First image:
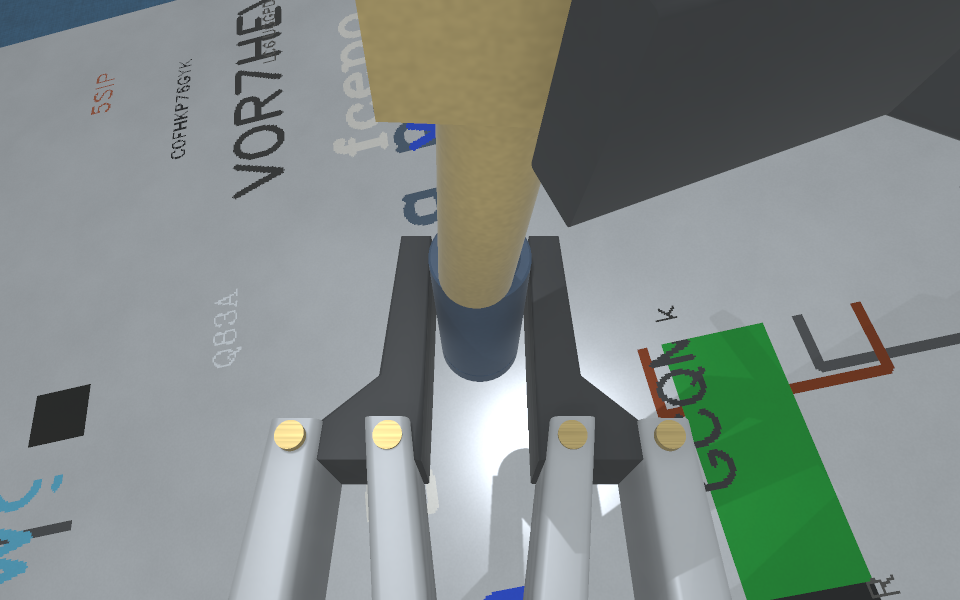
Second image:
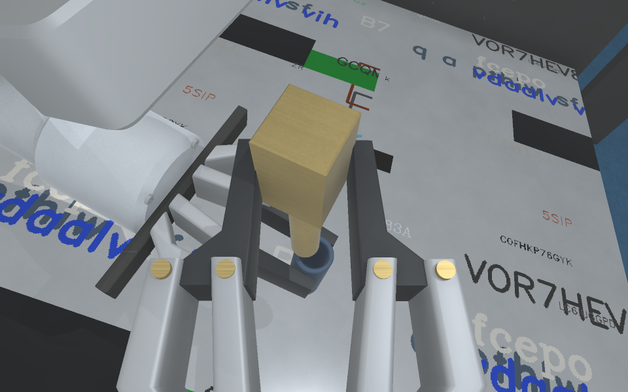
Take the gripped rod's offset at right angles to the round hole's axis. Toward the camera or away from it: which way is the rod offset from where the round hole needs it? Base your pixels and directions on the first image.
Toward

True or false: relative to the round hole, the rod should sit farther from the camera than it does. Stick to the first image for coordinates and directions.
True

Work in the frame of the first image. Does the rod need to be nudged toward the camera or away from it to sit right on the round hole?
Away from it

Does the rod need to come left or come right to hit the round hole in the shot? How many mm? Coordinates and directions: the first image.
Right, 0.8 mm

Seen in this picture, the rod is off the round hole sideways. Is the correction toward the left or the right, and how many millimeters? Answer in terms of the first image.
Toward the right, 0.8 mm

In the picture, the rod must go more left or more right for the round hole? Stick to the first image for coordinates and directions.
More right

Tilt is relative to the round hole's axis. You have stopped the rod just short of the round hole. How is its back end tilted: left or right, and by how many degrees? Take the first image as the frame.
Right, 3°

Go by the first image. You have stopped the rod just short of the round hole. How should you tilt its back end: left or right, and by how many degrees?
Left, 3°

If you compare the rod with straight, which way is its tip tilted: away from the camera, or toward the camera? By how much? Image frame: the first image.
Away from the camera, 6 degrees

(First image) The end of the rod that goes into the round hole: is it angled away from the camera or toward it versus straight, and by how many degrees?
Away from the camera, 6°

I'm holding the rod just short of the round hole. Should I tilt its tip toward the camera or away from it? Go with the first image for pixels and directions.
Toward the camera.
